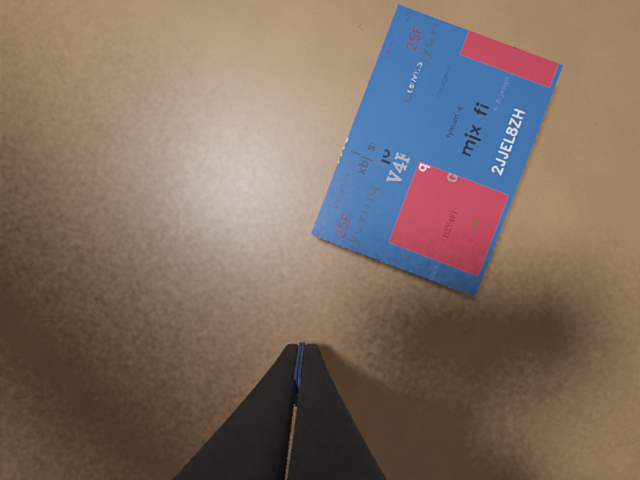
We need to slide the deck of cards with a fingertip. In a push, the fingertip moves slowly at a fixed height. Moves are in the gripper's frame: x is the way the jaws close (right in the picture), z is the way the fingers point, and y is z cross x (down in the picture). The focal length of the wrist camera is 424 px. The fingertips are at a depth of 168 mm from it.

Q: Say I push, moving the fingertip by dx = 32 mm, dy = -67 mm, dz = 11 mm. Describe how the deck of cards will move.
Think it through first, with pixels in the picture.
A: The push goes from (302, 354) to (380, 181).
In the picture, it goes mostly up.
The center of mass is at (430, 155). Projected to the push's height, it's at (433, 152).
The push's line passes left of the center of mass.
Pushing up, left of the center of mass, turns it clockwise.
Answer: It slides, and turns clockwise by about 10° (seen from above).

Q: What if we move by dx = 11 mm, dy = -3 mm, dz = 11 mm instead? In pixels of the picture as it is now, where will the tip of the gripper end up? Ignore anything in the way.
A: (329, 335)

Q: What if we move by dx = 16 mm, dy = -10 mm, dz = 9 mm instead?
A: (342, 321)
